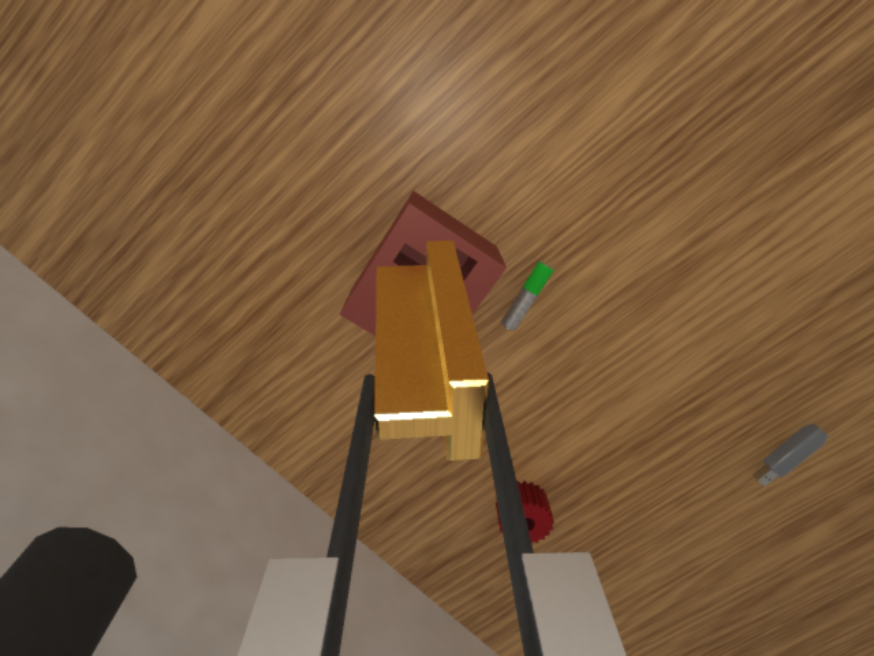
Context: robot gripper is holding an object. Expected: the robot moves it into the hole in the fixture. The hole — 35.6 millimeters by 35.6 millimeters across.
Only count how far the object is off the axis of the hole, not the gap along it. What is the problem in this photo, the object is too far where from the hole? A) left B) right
A

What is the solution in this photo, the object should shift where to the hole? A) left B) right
B

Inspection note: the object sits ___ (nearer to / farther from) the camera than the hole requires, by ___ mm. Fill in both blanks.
Nearer to, 3.7 mm

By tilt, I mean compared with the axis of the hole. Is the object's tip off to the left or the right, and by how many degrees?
The left, 6°

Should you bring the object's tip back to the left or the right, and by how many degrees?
The right, 6°

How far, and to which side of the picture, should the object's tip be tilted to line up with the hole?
6° to the right

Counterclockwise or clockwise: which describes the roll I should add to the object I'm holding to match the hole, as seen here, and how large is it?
Clockwise, 34°.

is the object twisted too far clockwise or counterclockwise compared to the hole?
counterclockwise

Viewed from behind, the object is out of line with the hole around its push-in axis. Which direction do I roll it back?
Clockwise

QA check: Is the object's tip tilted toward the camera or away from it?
The tip is tilted 12° toward the camera.

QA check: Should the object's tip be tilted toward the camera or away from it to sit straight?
The tip should be tilted 12° away from the camera.

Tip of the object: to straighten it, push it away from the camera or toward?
Away
